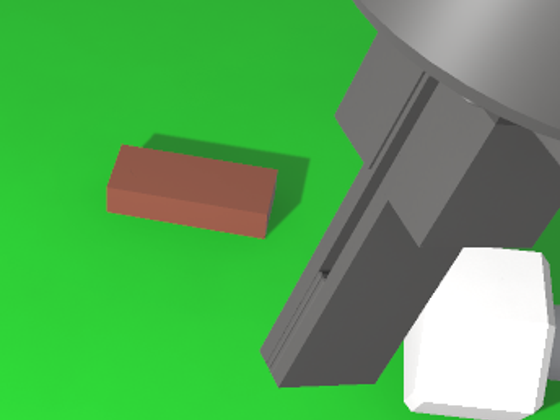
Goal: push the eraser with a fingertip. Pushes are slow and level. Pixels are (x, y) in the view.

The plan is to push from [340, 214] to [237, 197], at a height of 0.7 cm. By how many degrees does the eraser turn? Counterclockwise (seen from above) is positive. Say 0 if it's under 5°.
0
